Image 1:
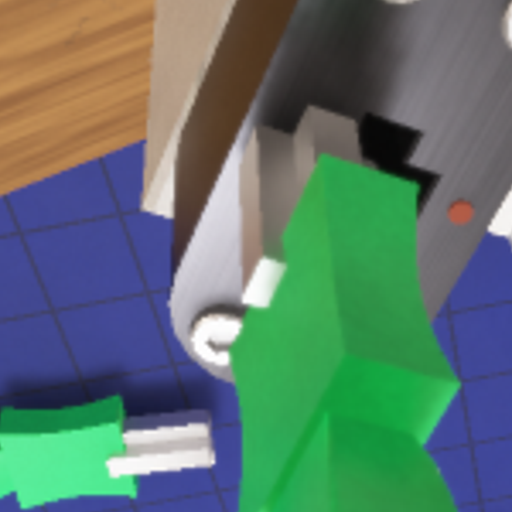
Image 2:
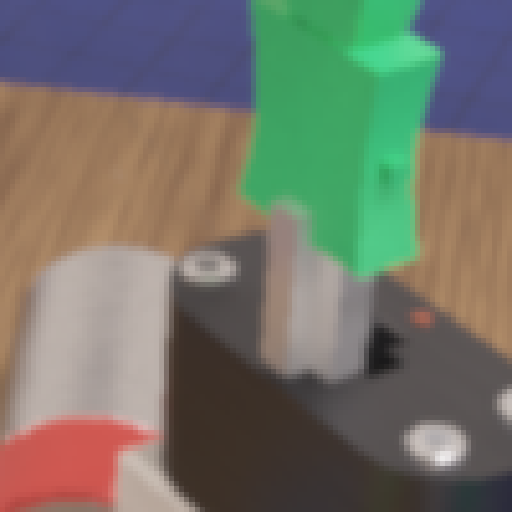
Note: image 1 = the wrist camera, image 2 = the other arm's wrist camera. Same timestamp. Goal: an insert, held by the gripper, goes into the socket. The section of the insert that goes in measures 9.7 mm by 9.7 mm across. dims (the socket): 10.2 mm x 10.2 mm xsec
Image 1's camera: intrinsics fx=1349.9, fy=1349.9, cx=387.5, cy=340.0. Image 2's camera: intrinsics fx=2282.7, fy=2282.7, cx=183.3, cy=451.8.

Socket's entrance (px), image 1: (366, 178)
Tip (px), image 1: (307, 161)
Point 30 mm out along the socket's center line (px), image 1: (409, 450)
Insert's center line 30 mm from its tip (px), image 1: (334, 435)
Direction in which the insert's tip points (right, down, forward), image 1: [-0.10, -0.64, 0.76]
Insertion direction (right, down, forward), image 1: [-0.10, -0.64, 0.76]
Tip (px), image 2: (313, 354)
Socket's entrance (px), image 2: (354, 344)
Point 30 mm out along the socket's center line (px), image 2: (384, 56)
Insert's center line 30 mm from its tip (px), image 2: (340, 63)
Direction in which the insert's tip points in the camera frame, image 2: [-0.04, 0.81, 0.58]
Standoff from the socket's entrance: 0.5 mm
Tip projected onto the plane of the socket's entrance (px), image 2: (313, 358)
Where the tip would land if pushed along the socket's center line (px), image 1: (306, 158)
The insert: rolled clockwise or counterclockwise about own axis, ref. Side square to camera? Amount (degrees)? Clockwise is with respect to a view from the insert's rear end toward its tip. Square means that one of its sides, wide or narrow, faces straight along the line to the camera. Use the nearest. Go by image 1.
Clockwise, 26.7°
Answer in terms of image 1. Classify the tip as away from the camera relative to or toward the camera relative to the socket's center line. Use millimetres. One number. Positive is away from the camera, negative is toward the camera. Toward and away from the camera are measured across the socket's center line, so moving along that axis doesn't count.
-2.5
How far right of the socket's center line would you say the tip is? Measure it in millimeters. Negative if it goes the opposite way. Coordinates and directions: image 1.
-4.3
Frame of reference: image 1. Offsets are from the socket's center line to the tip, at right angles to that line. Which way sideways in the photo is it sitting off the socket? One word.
left
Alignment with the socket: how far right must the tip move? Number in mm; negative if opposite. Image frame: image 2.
3.8
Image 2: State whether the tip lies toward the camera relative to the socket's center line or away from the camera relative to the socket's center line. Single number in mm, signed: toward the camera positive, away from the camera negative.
3.2
